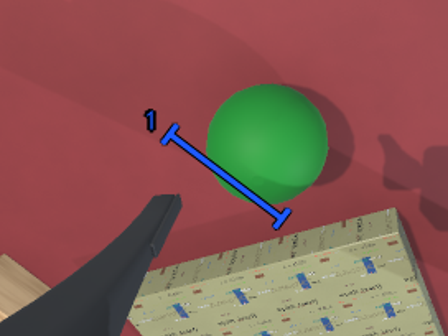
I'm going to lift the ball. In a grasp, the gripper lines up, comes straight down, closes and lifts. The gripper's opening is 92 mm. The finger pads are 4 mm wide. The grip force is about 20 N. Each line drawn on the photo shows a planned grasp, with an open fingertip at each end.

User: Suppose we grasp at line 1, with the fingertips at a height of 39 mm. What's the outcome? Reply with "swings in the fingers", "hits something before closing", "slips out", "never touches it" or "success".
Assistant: never touches it
